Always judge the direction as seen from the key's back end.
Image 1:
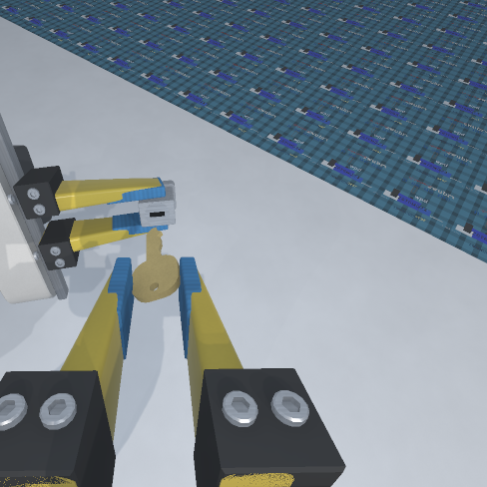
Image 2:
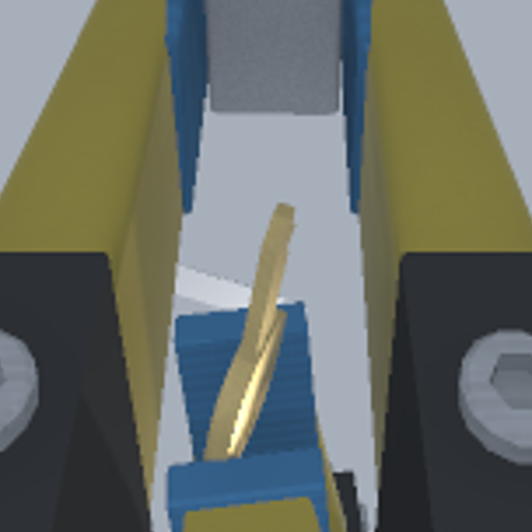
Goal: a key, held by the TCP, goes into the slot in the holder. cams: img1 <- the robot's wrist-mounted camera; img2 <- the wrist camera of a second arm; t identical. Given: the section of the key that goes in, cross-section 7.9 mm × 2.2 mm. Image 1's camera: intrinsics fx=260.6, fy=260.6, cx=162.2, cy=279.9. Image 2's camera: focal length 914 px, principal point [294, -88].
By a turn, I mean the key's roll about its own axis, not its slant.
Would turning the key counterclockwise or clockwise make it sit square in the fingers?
clockwise
